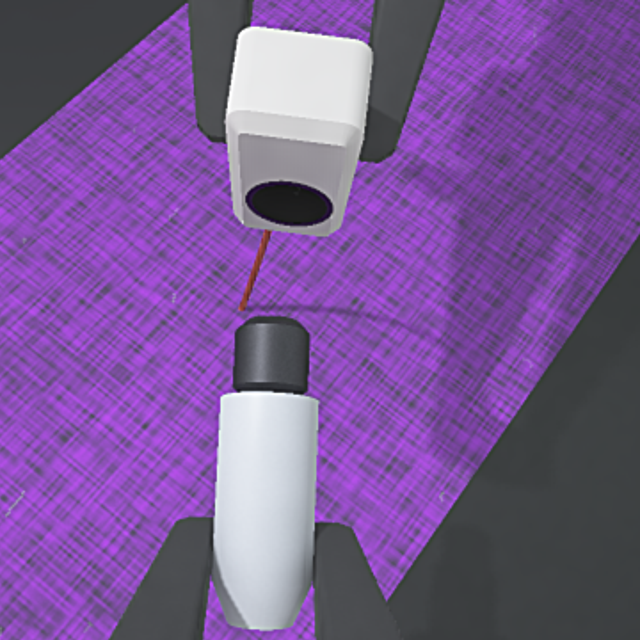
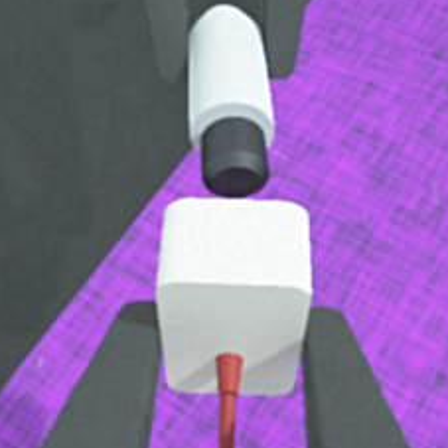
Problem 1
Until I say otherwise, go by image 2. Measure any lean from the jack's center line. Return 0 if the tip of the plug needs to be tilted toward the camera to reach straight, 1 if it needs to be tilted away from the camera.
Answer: 1

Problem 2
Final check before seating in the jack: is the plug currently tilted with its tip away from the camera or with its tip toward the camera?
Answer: It is tilted with its tip 2.9° toward the camera.

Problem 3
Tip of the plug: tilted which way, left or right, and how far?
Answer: 4.9° to the right

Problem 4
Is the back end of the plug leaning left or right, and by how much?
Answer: Left, 4.9°

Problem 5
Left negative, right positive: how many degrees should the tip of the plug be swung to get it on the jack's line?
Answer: -4.9°

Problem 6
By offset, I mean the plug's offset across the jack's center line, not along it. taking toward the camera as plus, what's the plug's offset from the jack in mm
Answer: -1.7 mm

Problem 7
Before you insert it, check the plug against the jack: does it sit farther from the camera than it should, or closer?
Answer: Farther

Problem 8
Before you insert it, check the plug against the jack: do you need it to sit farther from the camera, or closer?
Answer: Closer
